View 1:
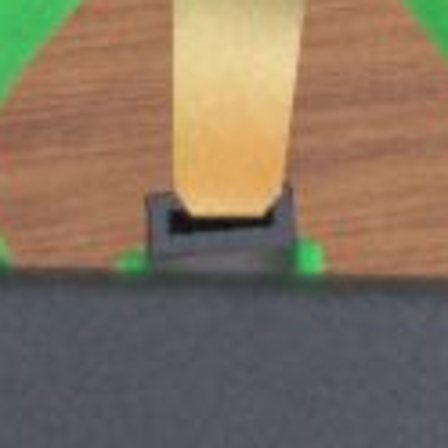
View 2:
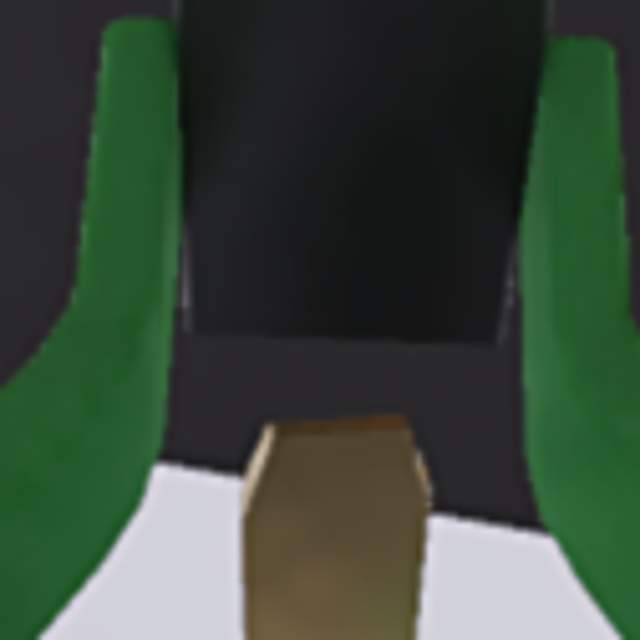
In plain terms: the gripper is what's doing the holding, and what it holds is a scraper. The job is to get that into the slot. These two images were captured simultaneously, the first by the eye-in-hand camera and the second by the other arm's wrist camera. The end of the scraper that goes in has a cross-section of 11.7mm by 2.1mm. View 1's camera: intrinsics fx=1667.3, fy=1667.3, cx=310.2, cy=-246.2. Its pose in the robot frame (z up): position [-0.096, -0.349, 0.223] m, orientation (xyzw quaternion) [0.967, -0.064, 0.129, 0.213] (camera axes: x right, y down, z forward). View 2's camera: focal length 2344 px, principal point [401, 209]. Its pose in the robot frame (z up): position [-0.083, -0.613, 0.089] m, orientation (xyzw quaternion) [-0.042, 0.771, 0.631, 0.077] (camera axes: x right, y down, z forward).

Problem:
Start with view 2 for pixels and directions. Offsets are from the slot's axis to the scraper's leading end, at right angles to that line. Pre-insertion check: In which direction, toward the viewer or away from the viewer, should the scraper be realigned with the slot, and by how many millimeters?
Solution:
Away from the viewer, 2.9 mm
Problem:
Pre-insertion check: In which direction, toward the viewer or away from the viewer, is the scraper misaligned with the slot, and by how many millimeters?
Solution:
Toward the viewer, 2.9 mm
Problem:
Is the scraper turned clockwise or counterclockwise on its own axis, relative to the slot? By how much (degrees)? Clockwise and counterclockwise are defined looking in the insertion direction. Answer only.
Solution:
7 degrees clockwise
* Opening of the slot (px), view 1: [221, 218]
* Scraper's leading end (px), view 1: [226, 210]
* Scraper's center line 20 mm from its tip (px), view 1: [230, 136]
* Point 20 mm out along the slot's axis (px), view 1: [226, 148]
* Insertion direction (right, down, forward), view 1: [-0.07, 0.60, 0.79]
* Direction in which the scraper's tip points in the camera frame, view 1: [-0.06, 0.60, 0.79]
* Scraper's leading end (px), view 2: [338, 425]
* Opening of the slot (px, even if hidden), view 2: [346, 285]
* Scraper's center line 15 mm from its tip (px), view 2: [332, 560]
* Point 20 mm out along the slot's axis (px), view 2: [334, 481]
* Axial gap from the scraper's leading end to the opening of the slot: 9.6 mm
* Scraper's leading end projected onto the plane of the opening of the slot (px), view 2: [344, 327]
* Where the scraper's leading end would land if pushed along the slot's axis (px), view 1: [223, 242]
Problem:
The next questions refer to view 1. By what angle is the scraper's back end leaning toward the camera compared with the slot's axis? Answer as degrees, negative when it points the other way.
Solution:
0
